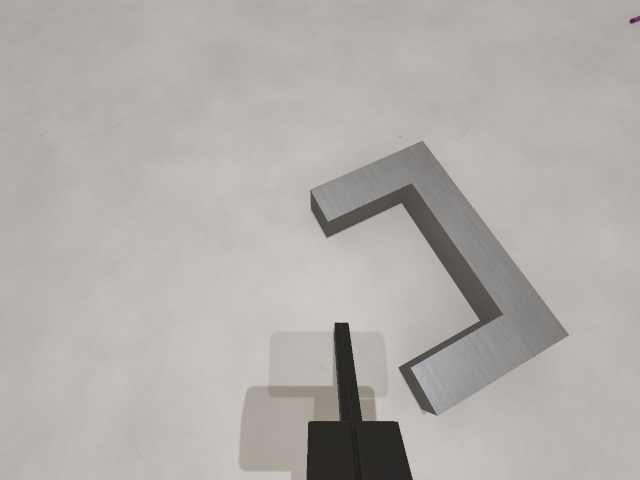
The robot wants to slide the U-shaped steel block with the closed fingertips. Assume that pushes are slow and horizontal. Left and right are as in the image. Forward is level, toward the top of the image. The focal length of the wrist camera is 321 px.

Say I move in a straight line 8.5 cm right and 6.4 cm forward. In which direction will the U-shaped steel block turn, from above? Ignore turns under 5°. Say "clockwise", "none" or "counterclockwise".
none

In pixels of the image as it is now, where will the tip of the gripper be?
(489, 211)

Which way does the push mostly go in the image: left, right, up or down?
right

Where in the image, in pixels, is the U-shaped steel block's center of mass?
(436, 255)

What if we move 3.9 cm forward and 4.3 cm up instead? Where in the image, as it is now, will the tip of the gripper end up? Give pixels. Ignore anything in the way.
(346, 220)

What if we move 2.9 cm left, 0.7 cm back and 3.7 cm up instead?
(269, 340)

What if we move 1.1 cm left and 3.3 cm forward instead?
(318, 264)

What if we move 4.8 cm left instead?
(241, 329)
